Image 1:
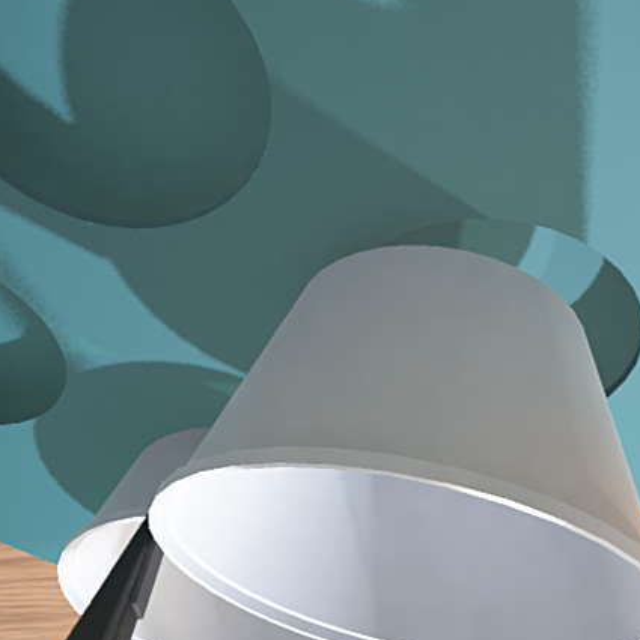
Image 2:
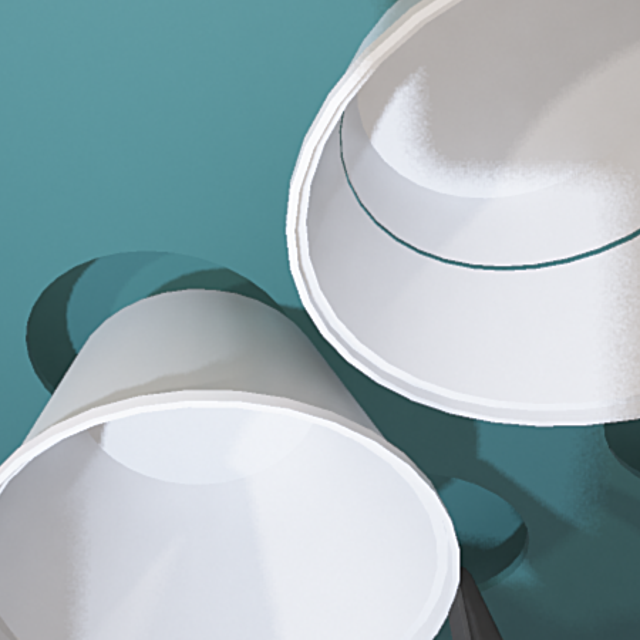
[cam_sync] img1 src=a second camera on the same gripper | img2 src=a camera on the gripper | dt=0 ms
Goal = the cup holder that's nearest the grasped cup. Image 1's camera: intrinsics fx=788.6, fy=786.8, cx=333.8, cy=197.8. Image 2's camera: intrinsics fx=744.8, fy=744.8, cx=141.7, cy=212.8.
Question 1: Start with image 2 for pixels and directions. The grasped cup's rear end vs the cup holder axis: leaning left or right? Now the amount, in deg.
Right, 5°

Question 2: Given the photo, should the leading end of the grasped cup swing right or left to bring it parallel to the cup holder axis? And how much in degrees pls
Right, 5°

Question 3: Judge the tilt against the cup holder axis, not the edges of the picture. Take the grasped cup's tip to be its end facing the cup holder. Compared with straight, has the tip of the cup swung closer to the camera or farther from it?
farther

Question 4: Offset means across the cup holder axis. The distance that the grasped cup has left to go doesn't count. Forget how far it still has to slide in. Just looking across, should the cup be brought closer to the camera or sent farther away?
closer

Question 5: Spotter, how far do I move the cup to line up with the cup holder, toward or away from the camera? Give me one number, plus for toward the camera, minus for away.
+4 mm
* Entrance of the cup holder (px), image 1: (482, 338)
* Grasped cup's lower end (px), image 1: (437, 339)
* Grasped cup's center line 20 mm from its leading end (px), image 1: (421, 444)
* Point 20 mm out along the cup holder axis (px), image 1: (484, 430)
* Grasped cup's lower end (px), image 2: (197, 394)
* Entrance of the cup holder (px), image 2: (161, 359)
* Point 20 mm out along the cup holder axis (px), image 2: (148, 441)
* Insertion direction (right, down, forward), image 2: [0.13, -0.58, 0.80]
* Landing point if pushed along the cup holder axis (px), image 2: (198, 377)
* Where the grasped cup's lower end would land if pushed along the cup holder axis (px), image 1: (437, 321)

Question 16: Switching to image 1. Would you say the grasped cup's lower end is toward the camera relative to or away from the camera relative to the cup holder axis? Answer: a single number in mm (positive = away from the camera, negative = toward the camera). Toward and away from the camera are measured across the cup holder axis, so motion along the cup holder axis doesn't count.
-4

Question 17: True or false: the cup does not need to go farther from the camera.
False
